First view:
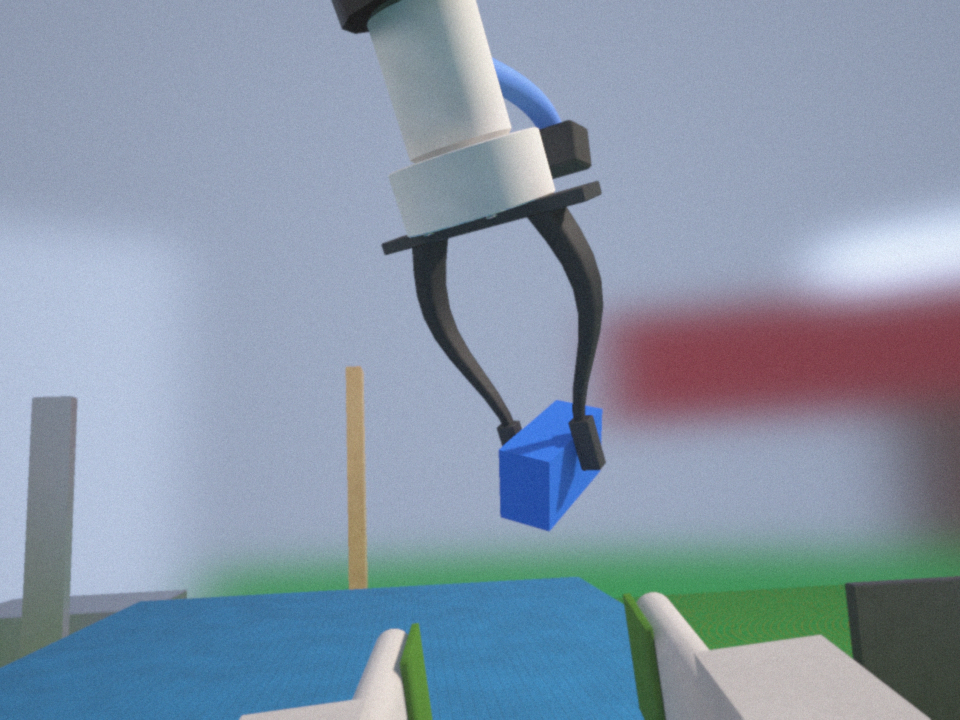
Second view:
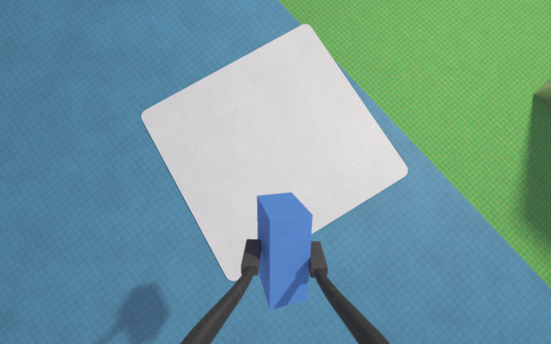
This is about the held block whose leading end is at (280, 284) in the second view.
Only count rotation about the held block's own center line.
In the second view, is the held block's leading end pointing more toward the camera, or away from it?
away
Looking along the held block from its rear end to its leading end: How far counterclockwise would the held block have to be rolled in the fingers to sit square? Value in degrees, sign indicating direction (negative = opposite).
-16
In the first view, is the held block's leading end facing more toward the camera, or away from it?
toward
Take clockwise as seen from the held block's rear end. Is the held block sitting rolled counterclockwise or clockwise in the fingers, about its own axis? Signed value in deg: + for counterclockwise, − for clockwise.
16
